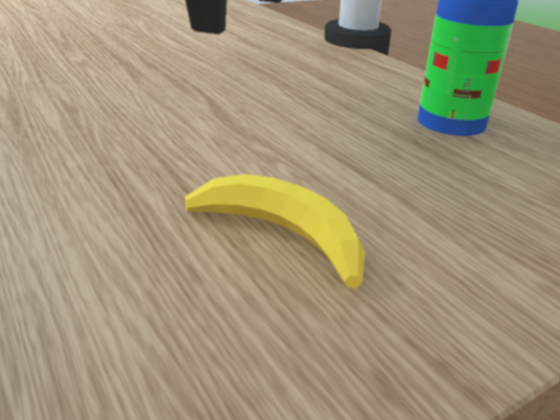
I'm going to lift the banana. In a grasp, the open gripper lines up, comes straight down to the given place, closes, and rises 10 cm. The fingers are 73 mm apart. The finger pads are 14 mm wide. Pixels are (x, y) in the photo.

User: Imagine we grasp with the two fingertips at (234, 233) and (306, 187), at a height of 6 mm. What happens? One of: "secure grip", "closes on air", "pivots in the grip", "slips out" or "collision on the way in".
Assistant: secure grip
